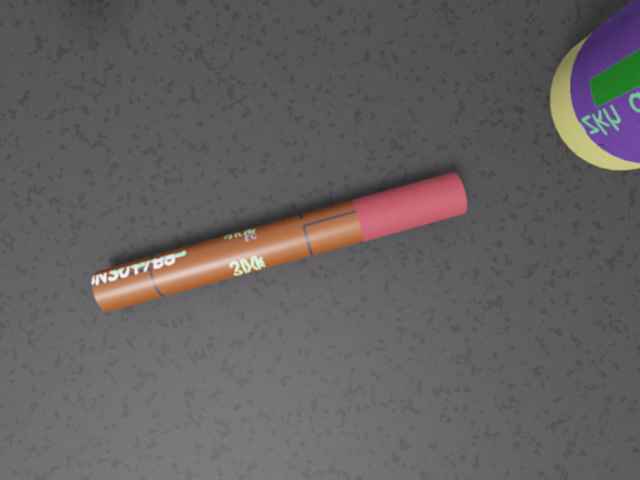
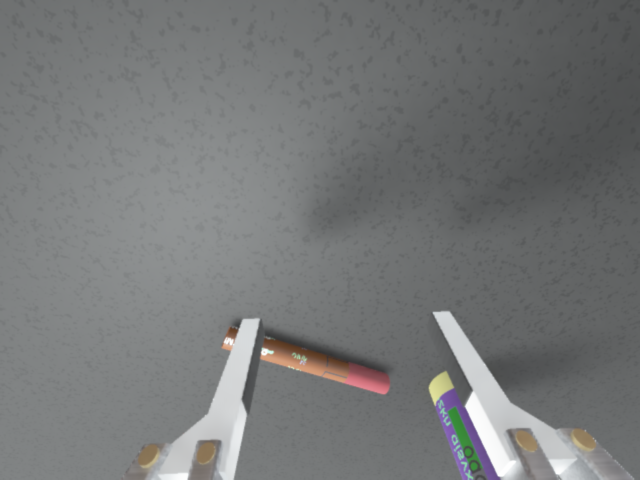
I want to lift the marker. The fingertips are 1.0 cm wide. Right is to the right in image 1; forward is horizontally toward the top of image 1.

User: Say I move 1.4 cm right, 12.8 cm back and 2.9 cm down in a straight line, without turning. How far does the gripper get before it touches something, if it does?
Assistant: All the way
